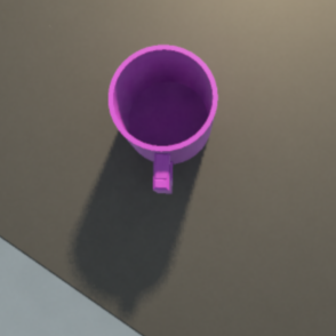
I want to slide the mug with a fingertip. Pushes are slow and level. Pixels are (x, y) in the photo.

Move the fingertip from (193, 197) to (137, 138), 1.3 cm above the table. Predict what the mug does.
It slides, and turns clockwise by about 50° (seen from above).
